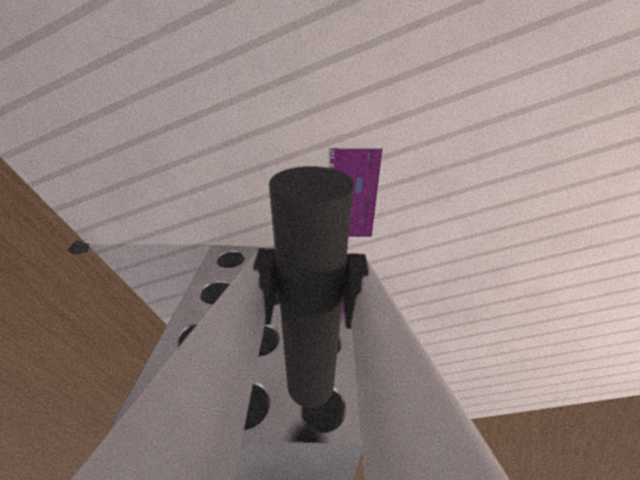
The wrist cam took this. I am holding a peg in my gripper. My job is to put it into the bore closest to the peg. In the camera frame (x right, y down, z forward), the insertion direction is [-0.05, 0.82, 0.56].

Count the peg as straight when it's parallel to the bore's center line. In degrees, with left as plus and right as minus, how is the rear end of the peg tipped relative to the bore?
+2°

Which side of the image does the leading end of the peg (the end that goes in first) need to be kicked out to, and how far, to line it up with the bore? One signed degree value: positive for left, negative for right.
2°

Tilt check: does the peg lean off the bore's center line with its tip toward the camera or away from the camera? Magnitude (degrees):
away, 2 degrees

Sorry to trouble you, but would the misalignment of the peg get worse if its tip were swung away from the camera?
Yes

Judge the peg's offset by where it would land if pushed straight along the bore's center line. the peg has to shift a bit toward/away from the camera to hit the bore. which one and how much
away, 5.5 mm

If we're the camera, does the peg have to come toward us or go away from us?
away from us

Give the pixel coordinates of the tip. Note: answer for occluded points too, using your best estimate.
[310, 382]

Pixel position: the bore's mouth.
[323, 407]

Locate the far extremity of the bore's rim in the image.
[324, 385]

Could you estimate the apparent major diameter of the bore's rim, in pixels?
46 px

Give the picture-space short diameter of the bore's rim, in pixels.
43 px

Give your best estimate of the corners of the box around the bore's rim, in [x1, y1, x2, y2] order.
[301, 385, 344, 431]

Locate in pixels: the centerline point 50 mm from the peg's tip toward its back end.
[310, 324]

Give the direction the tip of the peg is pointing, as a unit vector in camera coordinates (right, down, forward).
[-0.02, 0.81, 0.59]

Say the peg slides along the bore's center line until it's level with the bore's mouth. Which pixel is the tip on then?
[308, 414]
